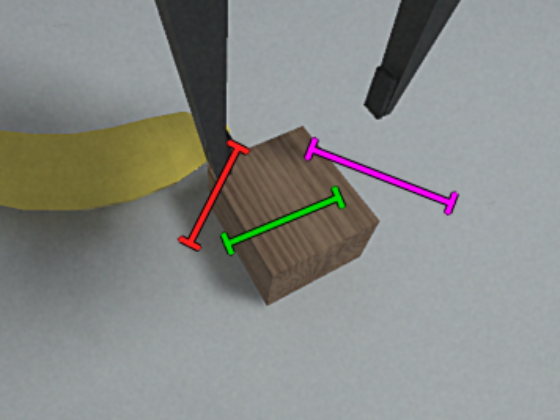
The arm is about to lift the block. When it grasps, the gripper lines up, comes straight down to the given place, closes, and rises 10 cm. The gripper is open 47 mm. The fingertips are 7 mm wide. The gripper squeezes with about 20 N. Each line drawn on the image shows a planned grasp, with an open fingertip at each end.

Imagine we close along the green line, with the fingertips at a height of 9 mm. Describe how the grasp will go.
It's held firmly, and lifts cleanly.
